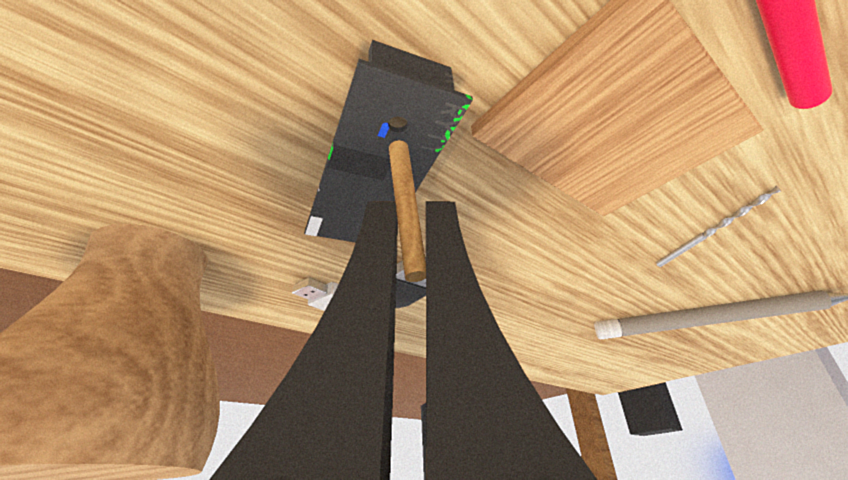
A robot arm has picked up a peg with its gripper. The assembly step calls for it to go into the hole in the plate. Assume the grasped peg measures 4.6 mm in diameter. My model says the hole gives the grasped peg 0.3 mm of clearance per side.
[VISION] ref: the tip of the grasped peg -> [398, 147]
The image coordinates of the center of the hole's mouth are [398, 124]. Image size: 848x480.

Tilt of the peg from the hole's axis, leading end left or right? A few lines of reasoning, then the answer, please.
Leading end at [398, 147]
30 mm back along its center line: [413, 255]
If it were straight, that would be at [401, 256]
The difference has a component of 12.0 px right
At about 5.0 px/mm, that's 12.0 / 5.0 = 2.4 mm
Its tail end leans asin(2.4 / 30) = 5° that way, so its leading end points left
Answer: left
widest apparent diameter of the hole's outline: 20 px
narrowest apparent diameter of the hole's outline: 16 px
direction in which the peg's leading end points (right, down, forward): [-0.13, -0.84, 0.53]
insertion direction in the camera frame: [-0.05, -0.84, 0.54]
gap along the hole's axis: 9.0 mm
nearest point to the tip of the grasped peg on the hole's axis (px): [398, 150]
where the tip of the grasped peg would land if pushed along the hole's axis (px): [397, 121]
